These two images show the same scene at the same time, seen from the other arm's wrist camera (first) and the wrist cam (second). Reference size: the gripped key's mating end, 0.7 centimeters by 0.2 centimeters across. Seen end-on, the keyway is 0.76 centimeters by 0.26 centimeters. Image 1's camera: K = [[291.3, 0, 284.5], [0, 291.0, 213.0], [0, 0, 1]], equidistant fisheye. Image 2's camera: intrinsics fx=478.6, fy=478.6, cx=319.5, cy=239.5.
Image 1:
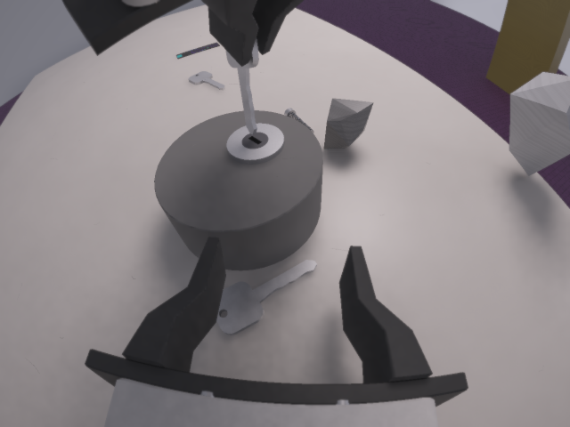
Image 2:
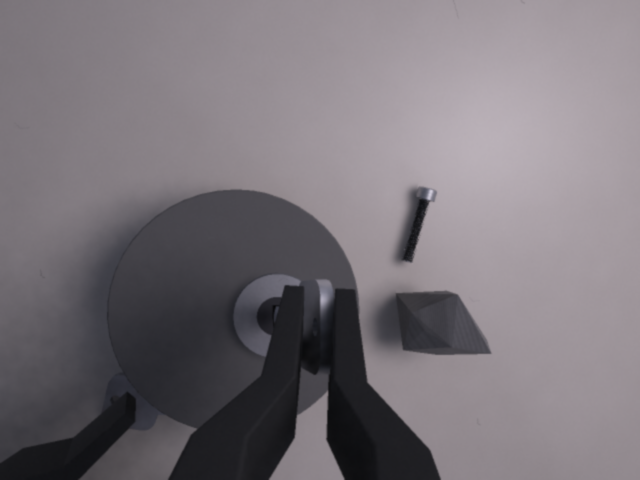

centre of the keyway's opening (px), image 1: (255, 140)
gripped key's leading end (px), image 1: (253, 133)
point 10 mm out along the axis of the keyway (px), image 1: (252, 123)
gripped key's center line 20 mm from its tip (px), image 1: (247, 93)
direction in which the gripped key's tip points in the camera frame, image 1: [0.09, 0.79, 0.61]
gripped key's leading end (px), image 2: (277, 317)
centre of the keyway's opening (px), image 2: (276, 316)
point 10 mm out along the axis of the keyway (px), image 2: (277, 324)
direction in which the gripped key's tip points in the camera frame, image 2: [-0.29, 0.11, 0.95]
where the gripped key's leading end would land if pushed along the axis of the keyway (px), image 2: (276, 314)
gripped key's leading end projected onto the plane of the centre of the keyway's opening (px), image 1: (254, 139)
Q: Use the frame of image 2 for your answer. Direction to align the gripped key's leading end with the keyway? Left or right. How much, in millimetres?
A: 0 mm
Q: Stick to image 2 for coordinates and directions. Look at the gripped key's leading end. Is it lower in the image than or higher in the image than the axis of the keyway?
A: higher
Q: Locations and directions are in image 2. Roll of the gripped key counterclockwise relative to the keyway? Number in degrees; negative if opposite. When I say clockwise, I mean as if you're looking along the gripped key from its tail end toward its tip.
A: -3
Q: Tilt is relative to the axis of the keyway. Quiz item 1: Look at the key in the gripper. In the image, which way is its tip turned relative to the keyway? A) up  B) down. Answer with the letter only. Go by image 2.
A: B
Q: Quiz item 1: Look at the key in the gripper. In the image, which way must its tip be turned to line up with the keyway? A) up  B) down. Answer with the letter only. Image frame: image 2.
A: A
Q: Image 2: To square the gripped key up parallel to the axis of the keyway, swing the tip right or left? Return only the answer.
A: right
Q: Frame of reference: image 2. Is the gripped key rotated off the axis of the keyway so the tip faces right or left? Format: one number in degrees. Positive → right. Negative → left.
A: -10
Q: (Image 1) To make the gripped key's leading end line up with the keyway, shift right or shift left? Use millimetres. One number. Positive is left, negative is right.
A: 0
